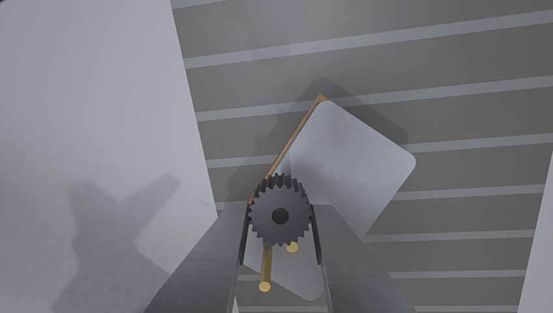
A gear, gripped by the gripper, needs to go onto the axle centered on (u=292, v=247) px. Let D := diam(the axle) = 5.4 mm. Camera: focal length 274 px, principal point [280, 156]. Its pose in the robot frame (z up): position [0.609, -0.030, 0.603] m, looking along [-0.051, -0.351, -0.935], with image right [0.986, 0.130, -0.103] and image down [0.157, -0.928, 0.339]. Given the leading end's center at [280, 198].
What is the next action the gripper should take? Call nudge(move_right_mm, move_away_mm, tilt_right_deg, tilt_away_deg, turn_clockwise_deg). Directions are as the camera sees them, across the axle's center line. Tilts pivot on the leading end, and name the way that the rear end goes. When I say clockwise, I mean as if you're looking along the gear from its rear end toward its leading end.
nudge(4.1, 26.8, 0, 3, 0)

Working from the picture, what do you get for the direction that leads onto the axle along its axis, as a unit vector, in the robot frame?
[-0.08, -0.17, -0.98]

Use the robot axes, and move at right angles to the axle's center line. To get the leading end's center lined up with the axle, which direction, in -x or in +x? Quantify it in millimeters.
+x, 9.3 mm

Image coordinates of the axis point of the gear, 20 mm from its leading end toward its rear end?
[280, 214]

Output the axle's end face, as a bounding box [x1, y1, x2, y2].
[286, 241, 298, 252]

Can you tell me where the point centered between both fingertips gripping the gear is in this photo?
[280, 208]

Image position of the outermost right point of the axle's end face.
[298, 246]

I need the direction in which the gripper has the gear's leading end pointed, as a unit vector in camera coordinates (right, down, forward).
[0.00, -0.13, 0.99]

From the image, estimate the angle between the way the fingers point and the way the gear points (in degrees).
18 degrees

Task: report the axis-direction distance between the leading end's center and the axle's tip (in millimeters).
8.4 mm

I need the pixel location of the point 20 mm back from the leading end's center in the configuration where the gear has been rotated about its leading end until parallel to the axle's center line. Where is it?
[280, 217]

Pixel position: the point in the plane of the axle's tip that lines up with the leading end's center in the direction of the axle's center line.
[280, 191]

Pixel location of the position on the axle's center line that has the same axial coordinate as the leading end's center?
[293, 257]

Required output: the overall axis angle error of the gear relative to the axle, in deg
3 degrees
